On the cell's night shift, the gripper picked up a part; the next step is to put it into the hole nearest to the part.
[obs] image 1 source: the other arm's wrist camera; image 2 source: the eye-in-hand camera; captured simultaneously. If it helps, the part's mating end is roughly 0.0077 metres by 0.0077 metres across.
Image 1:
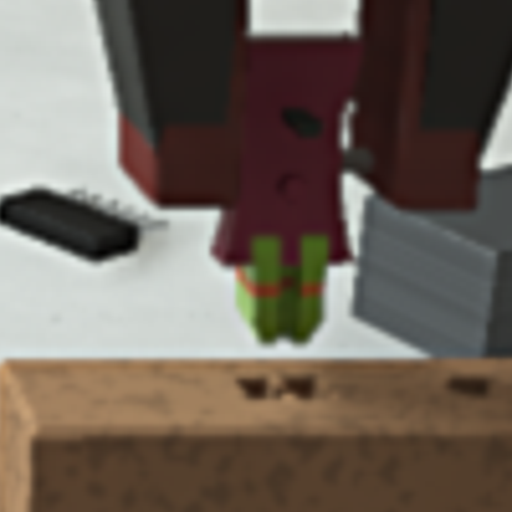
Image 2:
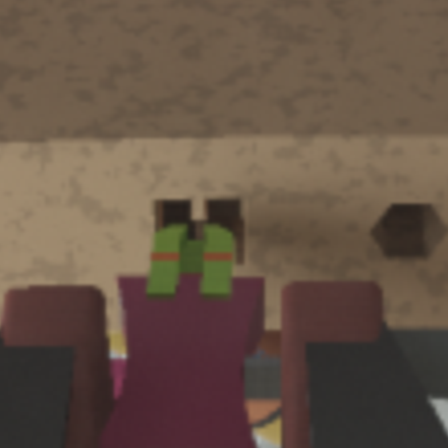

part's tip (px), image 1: (278, 339)
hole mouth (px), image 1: (284, 387)
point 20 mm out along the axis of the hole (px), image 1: (297, 196)
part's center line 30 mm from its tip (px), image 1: (289, 47)
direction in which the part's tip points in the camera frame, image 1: [-0.02, 0.92, 0.39]
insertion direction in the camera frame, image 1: [-0.06, 0.92, 0.38]
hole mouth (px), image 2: (200, 234)
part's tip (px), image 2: (196, 245)
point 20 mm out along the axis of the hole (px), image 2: (197, 370)
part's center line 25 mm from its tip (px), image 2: (182, 427)
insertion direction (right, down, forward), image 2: [-0.01, -0.71, 0.70]
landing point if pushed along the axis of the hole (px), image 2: (196, 217)
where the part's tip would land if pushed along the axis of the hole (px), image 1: (276, 381)

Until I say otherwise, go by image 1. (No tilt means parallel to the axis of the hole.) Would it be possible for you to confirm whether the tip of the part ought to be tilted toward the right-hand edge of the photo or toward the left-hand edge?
It ought to be tilted toward the left-hand edge.

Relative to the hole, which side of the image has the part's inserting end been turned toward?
Right

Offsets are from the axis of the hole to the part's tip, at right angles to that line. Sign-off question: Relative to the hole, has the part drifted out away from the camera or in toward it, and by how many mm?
Out away from the camera, 2 mm

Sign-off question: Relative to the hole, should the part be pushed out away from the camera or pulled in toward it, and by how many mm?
In toward the camera, 2 mm

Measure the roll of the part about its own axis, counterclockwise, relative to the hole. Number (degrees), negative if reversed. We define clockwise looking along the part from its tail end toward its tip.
0

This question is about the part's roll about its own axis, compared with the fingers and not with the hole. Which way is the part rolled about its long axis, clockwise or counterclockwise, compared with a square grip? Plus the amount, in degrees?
0°

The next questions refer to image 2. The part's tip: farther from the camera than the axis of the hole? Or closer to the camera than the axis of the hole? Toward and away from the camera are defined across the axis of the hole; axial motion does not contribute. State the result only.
closer

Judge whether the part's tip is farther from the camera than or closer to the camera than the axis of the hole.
closer
